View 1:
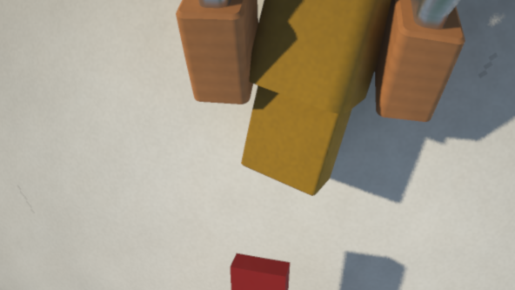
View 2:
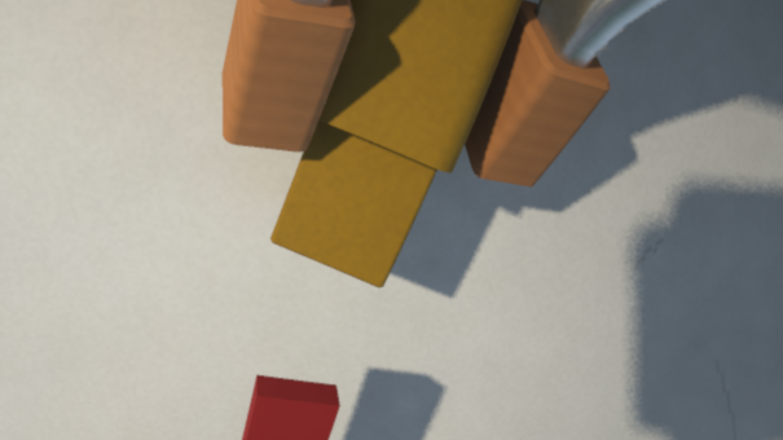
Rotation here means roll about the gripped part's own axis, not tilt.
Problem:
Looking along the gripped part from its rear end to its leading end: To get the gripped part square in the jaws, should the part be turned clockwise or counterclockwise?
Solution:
Counterclockwise
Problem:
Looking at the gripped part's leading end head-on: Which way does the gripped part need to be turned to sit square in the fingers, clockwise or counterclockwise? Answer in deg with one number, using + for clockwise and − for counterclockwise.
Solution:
20
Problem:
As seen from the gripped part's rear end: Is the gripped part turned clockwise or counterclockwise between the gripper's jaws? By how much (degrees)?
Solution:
20 deg clockwise
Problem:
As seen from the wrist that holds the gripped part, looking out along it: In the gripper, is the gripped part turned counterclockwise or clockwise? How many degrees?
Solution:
20 deg clockwise
